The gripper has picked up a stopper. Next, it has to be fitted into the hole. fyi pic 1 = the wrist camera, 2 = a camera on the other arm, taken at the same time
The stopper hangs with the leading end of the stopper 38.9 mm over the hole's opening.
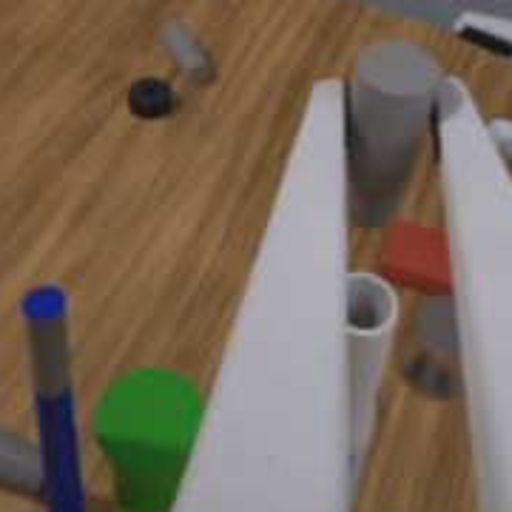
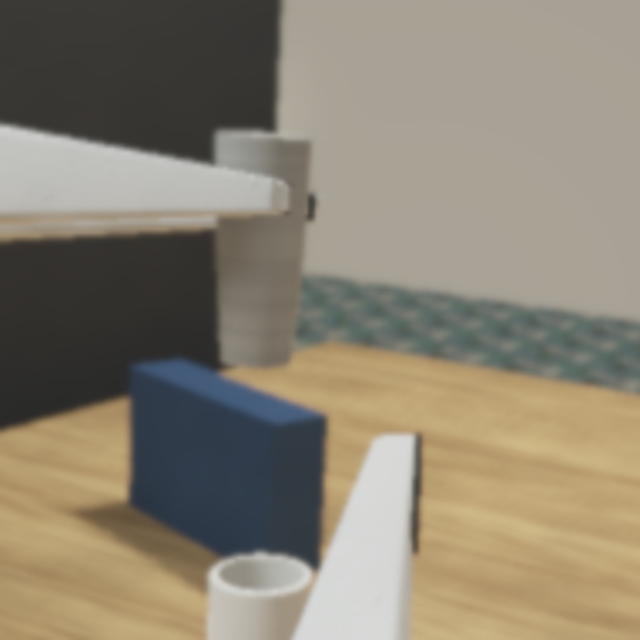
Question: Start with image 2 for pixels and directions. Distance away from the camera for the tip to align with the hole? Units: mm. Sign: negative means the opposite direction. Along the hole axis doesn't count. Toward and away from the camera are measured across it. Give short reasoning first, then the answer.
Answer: Image 2: tip at [256, 360], hole at [261, 573]
Image 1: tip at [368, 206], hole at [362, 302]
Let g be the gap along the axis, d the offset away from image 2's camera, and s the offset to the right in image 2
s ≈ -2.3 mm
In image 2 it looks 37.9 mm out along the axis: 0.92 g + 0.38 d = 37.9
In image 1 it looks -3.3 mm across the axis (right is positive): -0.88 d - 0.48 s = -3.3
Solving: g = 39.1 mm, d = 5.0 mm
Answer: -5.0
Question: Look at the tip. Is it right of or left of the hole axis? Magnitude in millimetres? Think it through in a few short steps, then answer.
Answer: Tip at [256, 360], hole at [261, 573]
Gap along the axis ≈ 38.9 mm
Pushed straight in, it lands at [249, 562]
Its miss has a component of 12.5 px left
Scale that way ≈ 5.44 px/mm
Offset = 12.5 / 5.44 = 2.3 mm
Answer: left, 2.3 mm
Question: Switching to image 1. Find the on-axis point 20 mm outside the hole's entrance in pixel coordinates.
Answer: [374, 250]
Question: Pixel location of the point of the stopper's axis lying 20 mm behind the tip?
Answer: [382, 142]
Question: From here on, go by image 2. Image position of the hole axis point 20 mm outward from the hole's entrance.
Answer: [265, 469]
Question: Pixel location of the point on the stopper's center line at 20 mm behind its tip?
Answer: [260, 251]
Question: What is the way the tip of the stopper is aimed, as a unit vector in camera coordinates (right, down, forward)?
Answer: [-0.06, 0.98, 0.18]
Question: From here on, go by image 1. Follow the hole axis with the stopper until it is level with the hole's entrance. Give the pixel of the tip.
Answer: [346, 313]
